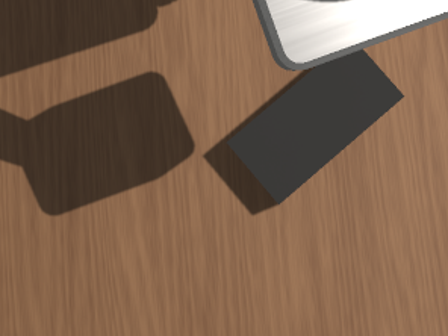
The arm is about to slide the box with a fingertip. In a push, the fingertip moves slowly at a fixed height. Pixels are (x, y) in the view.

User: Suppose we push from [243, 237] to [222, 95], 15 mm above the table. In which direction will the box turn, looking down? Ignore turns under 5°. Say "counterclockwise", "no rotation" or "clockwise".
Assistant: clockwise
